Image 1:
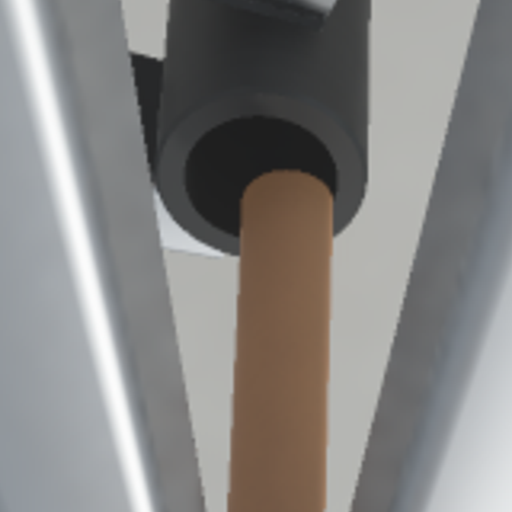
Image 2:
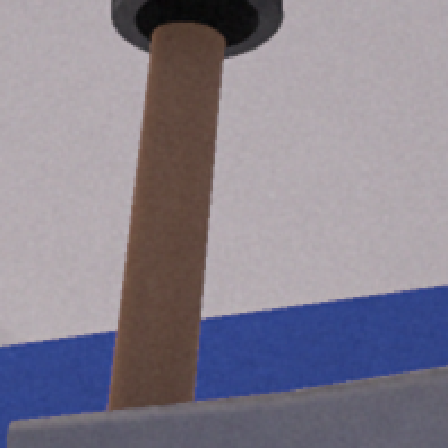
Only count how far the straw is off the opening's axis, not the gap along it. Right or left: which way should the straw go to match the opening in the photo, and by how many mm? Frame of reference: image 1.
Left, 2.4 mm
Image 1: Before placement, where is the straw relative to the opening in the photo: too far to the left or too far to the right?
It's too far to the right.
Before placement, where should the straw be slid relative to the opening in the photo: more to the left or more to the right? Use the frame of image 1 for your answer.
It should be slid more to the left.
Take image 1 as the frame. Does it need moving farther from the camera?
No.
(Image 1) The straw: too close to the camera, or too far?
Too far
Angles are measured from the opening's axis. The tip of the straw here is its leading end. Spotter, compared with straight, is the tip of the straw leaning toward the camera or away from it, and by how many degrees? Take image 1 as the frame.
Toward the camera, 5°
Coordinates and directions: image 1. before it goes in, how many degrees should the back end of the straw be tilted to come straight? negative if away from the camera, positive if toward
+5°
